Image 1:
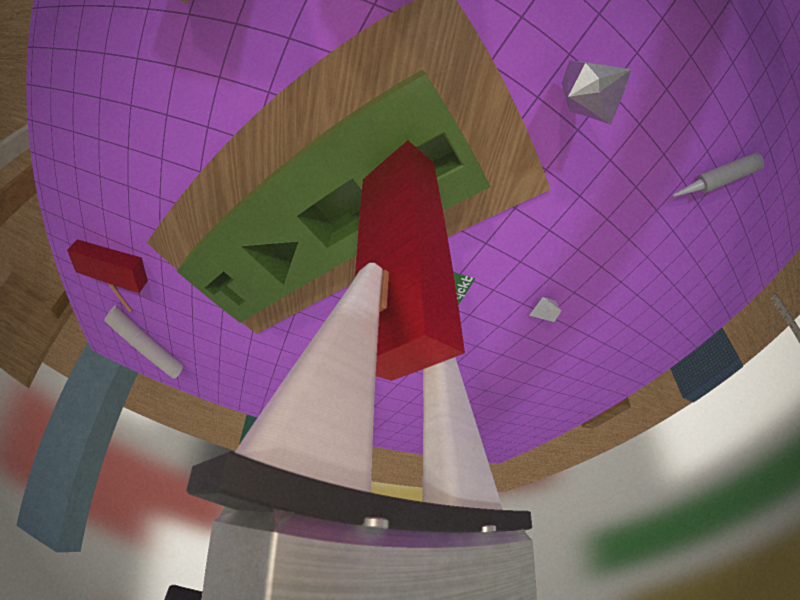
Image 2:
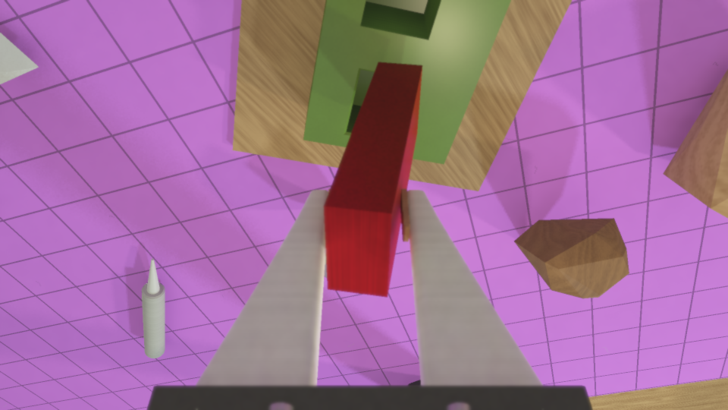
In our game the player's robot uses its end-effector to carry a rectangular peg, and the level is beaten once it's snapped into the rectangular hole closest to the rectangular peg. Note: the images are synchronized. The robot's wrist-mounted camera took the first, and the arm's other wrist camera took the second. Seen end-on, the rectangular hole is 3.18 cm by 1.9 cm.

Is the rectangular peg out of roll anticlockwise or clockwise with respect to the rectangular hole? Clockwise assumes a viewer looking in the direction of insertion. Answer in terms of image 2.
Anticlockwise
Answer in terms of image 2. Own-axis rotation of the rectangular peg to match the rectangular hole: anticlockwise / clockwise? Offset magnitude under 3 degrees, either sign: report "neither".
Clockwise
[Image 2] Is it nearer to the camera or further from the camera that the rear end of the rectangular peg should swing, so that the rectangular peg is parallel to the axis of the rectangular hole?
Further
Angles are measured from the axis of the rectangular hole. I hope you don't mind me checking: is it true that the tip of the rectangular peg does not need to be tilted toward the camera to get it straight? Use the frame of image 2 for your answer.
No
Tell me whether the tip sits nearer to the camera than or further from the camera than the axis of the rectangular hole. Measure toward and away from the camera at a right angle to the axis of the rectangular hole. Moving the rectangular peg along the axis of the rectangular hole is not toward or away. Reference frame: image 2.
Nearer
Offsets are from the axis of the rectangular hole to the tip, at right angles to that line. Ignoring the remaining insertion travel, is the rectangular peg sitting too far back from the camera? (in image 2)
No.
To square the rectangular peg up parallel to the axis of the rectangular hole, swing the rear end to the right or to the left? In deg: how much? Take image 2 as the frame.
9 degrees right
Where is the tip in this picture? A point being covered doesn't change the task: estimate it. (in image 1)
(397, 170)
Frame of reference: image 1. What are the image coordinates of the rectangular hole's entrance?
(424, 165)
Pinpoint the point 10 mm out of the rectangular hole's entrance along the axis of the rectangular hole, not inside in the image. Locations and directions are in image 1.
(426, 172)
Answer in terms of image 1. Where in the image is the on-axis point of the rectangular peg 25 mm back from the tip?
(399, 203)
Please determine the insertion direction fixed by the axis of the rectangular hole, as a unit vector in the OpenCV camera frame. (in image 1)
[0.02, -0.71, 0.70]
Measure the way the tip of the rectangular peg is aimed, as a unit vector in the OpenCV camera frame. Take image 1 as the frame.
[-0.03, -0.84, 0.55]
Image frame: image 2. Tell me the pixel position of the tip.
(398, 98)
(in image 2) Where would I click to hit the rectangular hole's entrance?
(374, 107)
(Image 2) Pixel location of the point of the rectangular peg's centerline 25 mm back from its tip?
(390, 128)
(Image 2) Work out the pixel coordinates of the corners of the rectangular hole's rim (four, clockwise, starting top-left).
(360, 70), (405, 79), (387, 140), (346, 133)
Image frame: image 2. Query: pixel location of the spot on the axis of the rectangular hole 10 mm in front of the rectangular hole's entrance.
(375, 120)
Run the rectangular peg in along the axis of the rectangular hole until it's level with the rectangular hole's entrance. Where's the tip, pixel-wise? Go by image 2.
(397, 88)
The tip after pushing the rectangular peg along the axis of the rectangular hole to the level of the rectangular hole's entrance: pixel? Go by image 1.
(398, 164)
